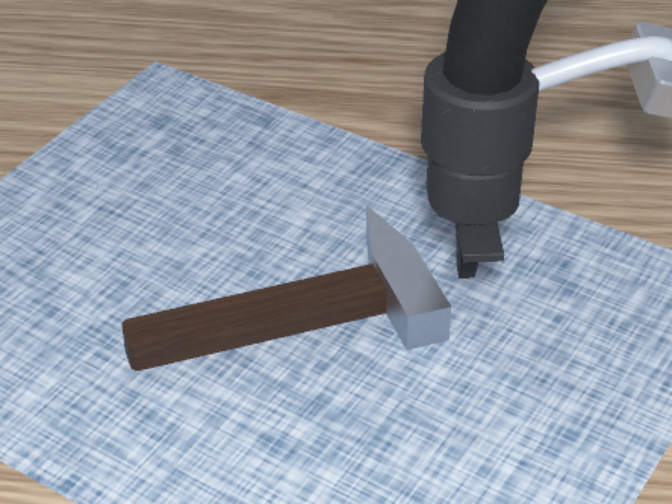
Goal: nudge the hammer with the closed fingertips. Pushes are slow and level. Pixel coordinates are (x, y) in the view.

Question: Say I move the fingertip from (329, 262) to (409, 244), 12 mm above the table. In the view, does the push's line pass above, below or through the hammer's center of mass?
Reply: Above it

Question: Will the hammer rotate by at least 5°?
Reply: Yes
